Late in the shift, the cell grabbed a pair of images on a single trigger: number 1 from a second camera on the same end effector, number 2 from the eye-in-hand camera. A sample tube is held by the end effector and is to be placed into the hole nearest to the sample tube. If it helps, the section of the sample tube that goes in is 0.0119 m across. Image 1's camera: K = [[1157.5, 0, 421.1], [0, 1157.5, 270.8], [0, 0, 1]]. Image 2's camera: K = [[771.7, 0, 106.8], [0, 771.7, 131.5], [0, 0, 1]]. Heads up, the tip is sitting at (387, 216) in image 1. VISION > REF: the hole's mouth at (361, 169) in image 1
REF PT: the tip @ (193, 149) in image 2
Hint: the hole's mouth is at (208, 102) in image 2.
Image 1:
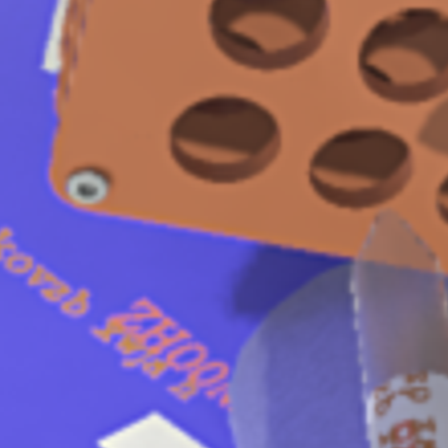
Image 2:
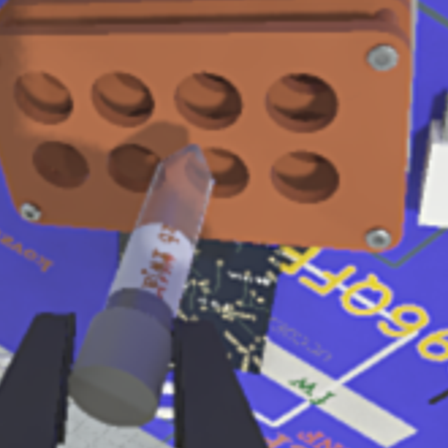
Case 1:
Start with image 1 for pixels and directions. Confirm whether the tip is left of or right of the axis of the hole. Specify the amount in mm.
Right, 2.2 mm

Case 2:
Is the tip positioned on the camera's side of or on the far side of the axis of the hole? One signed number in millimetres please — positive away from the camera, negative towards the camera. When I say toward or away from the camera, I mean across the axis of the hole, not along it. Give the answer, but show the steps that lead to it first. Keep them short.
Image 1: tip at (387, 216), hole at (361, 169)
Image 2: tip at (193, 149), hole at (208, 102)
Let g be the gap along the axis, d the offset away from image 1's camera, and s the offset to the right in image 1
s ≈ 2.2 mm
In image 1 it looks 7.1 mm out along the axis: 0.66 g + 0.75 d - 0.01 s = 7.1
In image 2 it looks 10.6 mm out along the axis: 0.59 g - 0.49 d + 0.64 s = 10.6
Solving: g = 13.6 mm, d = -2.4 mm
Answer: -2.4

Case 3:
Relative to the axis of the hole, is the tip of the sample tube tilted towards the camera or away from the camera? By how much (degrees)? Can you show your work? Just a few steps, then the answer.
Tip at (387, 216)
30 mm back along its center line: (413, 387)
If it were straight, that would be at (423, 383)
The difference has a component of 2.0 px away from the camera
At about 5.06 px/mm, that's 2.0 / 5.06 = 0.4 mm
Its back end leans asin(0.4 / 30) = 1° that way, so its tip points towards the camera
Answer: Towards, 1°

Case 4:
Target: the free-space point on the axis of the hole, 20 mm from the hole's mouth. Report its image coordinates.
(381, 264)

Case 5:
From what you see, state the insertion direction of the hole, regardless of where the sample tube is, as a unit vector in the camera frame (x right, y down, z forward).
[-0.17, -0.71, 0.68]

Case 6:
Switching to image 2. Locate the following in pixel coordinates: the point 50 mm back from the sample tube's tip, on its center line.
(137, 319)

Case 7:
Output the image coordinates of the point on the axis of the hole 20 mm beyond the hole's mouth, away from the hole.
(188, 154)

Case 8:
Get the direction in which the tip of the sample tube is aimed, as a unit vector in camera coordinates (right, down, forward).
[0.28, -0.55, 0.79]

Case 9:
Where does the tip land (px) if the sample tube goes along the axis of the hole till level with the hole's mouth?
(206, 113)

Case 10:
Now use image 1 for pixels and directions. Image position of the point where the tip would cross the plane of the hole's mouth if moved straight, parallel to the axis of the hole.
(373, 153)
